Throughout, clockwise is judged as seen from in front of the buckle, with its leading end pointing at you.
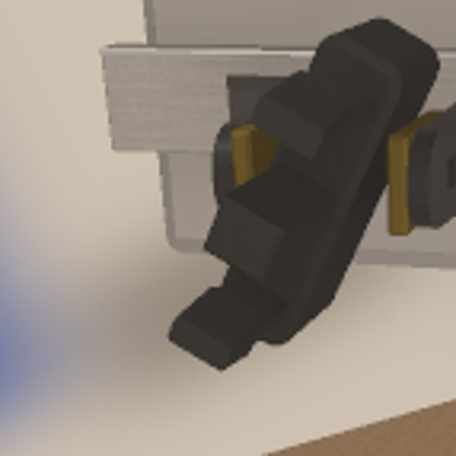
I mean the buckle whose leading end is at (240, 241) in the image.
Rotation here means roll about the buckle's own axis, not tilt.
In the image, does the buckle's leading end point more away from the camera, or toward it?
toward
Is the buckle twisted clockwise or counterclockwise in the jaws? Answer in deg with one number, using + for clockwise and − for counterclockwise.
27
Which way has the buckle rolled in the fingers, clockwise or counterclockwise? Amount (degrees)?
clockwise, 27°
